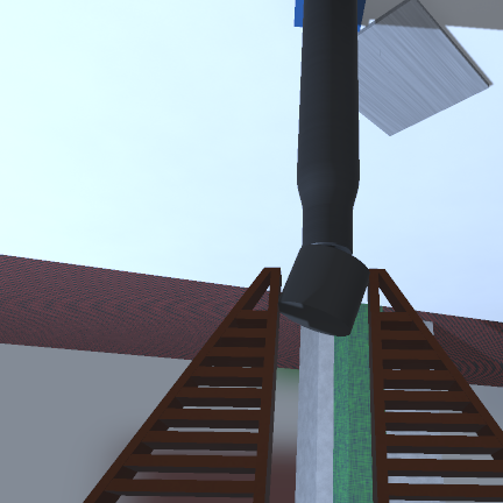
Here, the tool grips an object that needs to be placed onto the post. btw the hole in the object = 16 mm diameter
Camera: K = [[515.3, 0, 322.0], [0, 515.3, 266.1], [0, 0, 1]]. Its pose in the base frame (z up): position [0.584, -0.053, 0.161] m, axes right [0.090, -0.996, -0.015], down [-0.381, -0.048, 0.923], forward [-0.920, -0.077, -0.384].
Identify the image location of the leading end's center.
(334, 263)

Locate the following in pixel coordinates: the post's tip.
(327, 253)

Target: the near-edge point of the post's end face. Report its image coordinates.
(327, 243)

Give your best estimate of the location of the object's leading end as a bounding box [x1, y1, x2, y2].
[299, 243, 370, 281]

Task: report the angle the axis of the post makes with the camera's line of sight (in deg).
66°

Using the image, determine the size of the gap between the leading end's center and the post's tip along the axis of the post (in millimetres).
8.4 mm

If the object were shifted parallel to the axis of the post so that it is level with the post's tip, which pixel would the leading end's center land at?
(334, 232)

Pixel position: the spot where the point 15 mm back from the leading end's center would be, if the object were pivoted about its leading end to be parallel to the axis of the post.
(334, 322)

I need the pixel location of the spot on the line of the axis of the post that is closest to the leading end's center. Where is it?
(326, 282)

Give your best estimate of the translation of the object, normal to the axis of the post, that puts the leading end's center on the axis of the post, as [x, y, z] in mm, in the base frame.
[-13.3, 0.7, 0.0]

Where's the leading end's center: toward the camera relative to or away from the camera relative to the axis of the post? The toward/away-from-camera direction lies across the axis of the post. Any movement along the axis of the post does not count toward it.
Toward

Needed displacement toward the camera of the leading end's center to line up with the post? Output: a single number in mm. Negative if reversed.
-13.1

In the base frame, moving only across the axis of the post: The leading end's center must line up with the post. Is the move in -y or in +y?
+y

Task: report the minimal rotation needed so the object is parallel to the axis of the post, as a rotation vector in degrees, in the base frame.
[19, 1, 0]

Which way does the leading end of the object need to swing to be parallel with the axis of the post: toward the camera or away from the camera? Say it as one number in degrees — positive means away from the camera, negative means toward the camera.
-1
